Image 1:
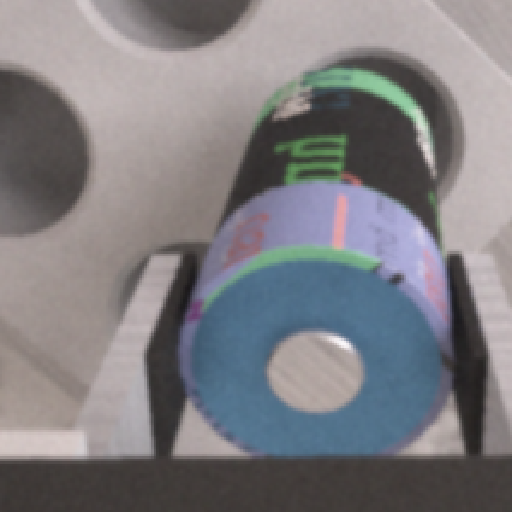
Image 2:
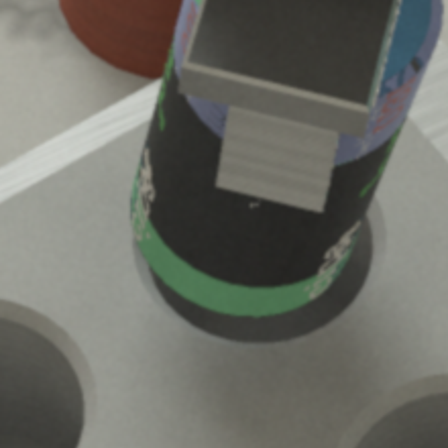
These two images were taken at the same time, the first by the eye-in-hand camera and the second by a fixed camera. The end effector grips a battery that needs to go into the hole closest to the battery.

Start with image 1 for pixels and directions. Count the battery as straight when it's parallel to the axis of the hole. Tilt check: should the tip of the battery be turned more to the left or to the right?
left

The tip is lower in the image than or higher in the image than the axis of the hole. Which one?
higher

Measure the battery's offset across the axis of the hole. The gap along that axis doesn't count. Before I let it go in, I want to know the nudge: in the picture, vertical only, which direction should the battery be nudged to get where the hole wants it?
Down

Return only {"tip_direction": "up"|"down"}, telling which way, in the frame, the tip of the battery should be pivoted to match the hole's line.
{"tip_direction": "down"}

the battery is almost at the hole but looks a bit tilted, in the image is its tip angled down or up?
its tip is angled up.

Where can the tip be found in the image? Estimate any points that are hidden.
[341, 154]

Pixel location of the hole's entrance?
[367, 144]

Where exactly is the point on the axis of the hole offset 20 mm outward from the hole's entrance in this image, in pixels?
[369, 170]

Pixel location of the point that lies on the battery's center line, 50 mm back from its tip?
[322, 314]

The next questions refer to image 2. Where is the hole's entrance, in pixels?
[259, 238]

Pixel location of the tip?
[242, 216]

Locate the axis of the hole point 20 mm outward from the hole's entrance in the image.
[257, 163]

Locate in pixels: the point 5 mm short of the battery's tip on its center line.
[247, 199]

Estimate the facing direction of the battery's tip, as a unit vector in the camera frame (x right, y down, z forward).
[-0.16, 0.51, 0.84]

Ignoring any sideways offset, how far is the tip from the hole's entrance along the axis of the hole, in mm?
13.3 mm

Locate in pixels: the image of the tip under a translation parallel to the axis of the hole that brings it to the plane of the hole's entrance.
[244, 264]

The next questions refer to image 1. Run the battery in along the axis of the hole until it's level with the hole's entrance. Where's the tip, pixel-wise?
[342, 138]

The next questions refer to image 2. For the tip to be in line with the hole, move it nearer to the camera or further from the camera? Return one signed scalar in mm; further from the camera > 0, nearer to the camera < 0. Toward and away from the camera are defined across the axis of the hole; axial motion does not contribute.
4.5

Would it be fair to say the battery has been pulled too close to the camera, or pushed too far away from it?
pulled
